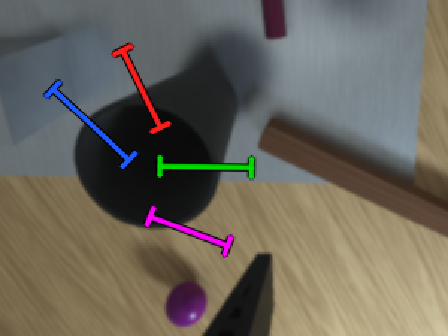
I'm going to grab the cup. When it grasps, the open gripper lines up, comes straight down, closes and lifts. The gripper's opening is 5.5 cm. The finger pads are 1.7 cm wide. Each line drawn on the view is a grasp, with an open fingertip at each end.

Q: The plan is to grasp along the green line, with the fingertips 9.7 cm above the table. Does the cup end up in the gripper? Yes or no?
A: Yes
